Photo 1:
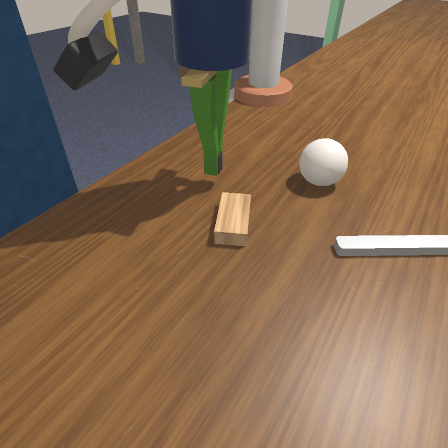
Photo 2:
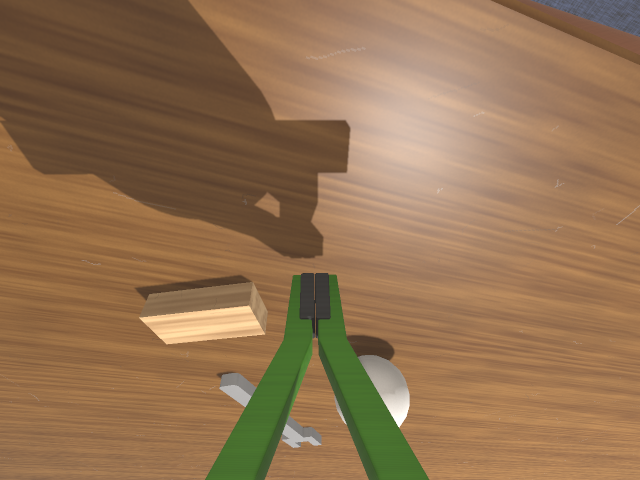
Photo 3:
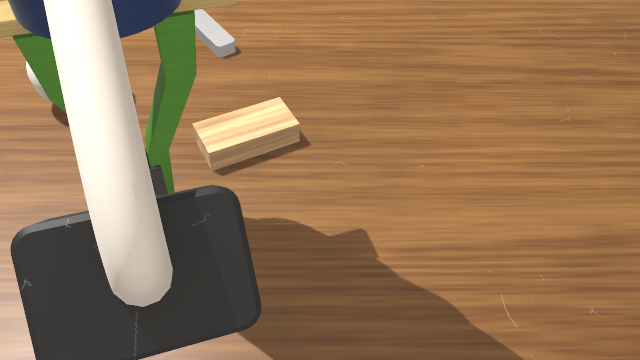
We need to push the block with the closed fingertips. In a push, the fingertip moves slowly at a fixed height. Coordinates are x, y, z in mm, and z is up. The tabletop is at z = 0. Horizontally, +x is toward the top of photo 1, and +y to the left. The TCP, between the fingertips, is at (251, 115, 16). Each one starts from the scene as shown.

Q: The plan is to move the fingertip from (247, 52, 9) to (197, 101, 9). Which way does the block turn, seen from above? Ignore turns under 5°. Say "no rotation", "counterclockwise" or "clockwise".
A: counterclockwise

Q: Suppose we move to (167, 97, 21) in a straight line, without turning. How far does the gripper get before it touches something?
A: All the way

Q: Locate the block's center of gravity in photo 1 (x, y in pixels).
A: (233, 217)

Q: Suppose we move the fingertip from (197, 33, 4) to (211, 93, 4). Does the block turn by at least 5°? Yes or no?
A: Yes

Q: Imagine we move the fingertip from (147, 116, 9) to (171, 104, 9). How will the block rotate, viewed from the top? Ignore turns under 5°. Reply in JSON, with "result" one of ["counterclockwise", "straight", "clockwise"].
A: {"result": "straight"}

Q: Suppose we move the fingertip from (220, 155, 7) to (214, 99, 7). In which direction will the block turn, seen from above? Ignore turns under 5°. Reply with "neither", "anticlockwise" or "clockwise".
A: clockwise

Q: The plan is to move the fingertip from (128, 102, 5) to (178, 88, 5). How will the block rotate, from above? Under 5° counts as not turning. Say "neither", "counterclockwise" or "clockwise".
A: counterclockwise

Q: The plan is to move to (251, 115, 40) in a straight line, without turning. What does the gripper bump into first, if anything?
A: Nothing

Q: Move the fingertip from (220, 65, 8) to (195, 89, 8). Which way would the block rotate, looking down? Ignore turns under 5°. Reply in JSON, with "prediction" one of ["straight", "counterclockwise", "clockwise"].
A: {"prediction": "counterclockwise"}

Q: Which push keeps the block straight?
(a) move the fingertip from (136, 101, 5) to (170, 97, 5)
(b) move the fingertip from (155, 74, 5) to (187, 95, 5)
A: (a)
